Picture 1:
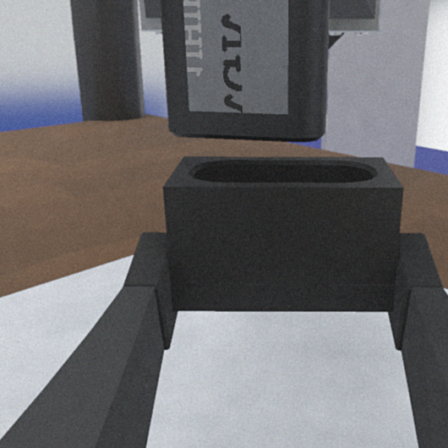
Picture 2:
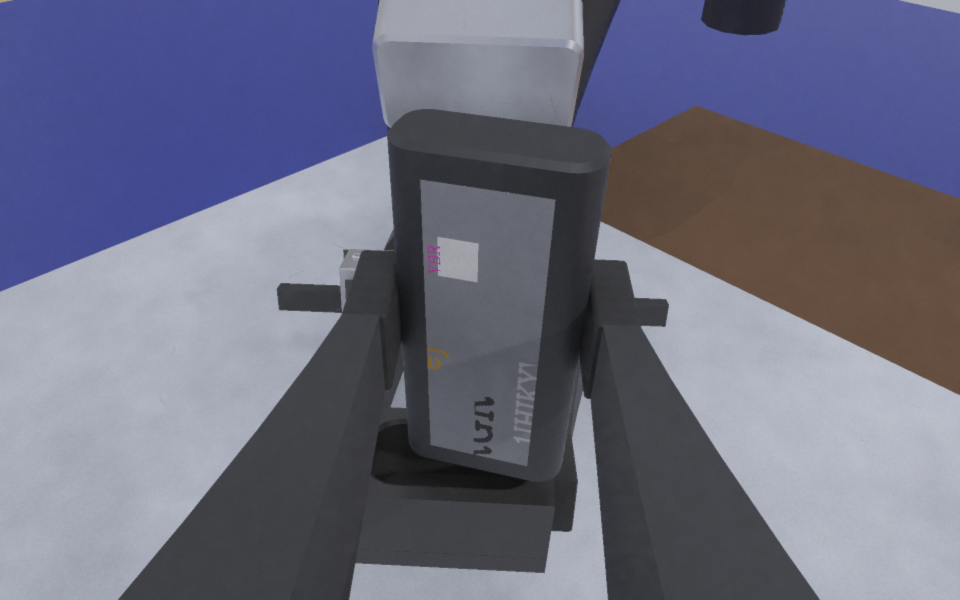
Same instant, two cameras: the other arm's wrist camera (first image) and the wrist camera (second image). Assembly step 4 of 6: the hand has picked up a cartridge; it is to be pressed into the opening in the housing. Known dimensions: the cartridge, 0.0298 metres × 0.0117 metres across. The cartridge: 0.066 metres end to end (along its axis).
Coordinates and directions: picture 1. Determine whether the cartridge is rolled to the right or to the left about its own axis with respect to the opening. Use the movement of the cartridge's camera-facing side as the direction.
Left
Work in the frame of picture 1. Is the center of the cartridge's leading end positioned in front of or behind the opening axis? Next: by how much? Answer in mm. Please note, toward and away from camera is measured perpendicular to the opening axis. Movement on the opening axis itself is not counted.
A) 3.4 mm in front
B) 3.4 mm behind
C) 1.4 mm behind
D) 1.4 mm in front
B
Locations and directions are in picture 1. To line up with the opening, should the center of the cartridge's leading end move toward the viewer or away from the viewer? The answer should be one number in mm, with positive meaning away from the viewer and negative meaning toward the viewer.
-3.4
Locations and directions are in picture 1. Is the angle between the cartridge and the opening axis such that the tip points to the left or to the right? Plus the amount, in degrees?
Left, 0.1°
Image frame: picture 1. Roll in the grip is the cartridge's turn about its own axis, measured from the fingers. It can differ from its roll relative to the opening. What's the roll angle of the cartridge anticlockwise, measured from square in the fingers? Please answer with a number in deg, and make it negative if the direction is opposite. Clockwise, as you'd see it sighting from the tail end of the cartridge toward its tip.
-12.0
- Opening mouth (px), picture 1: (283, 170)
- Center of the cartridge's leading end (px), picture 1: (246, 135)
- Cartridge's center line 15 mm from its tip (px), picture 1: (245, 51)
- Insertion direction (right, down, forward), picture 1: [0.00, 0.92, 0.39]
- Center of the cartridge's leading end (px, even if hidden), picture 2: (485, 447)
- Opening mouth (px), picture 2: (450, 452)
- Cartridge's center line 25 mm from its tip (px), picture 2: (489, 354)
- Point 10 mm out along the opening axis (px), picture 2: (450, 419)
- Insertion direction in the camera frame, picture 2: [-0.02, 0.77, 0.64]
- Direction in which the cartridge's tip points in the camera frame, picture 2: [-0.01, 0.76, 0.65]
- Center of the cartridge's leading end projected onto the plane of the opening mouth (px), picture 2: (484, 467)
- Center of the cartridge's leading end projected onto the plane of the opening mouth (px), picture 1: (247, 166)
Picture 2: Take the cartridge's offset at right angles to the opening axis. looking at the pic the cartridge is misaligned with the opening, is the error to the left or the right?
to the right
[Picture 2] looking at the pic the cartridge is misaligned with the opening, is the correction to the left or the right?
to the left
